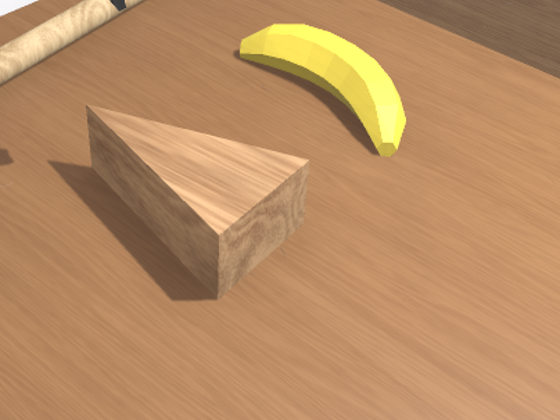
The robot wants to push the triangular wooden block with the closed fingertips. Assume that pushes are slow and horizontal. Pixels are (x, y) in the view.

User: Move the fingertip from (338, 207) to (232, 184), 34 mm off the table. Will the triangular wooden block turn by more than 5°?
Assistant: No.

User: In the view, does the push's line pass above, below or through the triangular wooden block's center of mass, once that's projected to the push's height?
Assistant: Through it
